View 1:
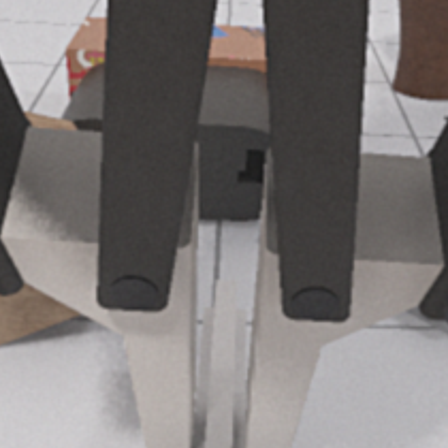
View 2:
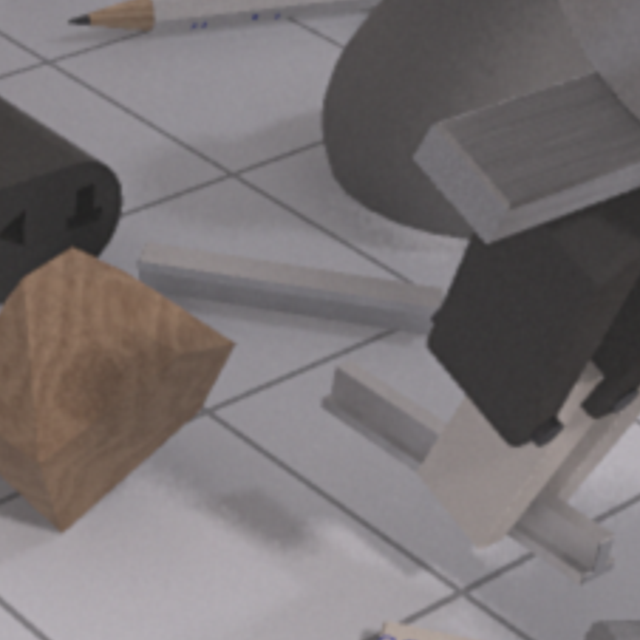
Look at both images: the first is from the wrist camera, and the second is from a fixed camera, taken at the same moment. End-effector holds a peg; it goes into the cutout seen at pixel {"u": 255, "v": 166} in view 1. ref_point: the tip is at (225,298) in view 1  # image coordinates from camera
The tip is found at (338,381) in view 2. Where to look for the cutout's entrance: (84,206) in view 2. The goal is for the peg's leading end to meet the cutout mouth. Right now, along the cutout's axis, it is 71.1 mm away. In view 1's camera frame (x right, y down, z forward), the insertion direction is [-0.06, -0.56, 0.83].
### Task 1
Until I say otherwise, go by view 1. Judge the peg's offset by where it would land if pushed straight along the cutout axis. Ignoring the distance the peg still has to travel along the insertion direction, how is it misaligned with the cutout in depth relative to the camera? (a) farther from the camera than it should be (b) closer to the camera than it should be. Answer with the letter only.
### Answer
b
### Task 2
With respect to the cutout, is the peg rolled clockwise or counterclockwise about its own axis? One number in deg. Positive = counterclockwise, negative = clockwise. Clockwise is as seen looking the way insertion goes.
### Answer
-2
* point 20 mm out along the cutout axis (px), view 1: (255,200)
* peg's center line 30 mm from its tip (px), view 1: (220,402)
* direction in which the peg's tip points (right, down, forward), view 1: [-0.06, -0.56, 0.83]
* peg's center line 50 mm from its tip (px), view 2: (575,540)
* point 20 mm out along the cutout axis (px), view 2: (155,253)
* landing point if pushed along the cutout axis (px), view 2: (63,195)
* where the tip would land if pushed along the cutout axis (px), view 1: (233,149)
